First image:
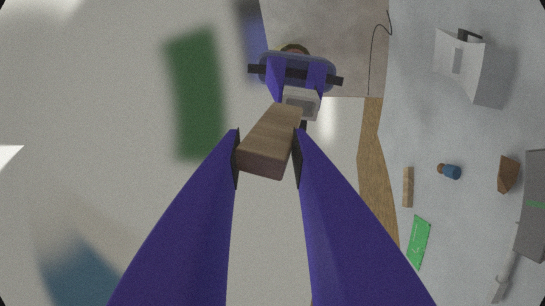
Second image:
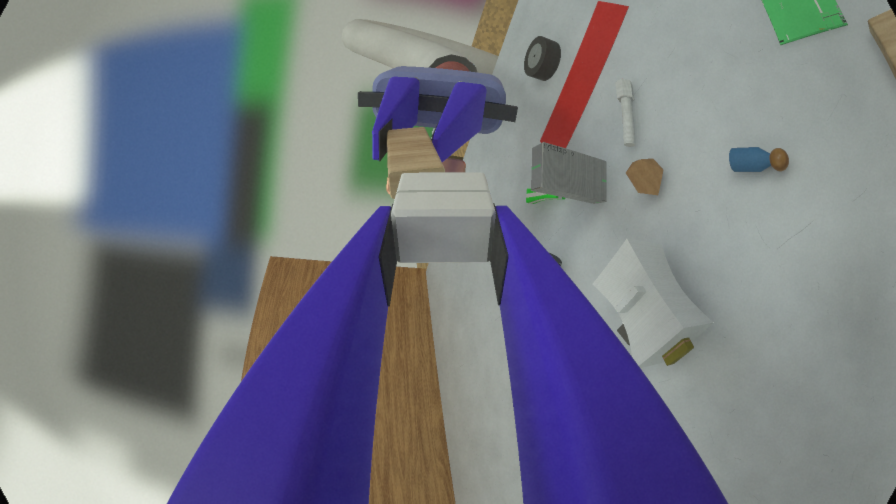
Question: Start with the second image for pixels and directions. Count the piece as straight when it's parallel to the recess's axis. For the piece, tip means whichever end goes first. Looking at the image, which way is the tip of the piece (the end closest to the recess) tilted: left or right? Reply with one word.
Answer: right

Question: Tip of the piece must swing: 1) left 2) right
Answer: 1

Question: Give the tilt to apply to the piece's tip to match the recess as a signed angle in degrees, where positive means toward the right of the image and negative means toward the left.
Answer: -9°

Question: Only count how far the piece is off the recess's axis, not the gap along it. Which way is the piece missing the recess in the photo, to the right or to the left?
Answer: It's missing it to the left.

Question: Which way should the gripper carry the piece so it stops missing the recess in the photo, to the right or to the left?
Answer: It should carry it to the right.

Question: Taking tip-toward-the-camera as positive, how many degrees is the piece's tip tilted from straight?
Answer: 2 degrees

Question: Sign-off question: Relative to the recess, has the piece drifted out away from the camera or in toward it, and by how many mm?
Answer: Out away from the camera, 0.9 mm
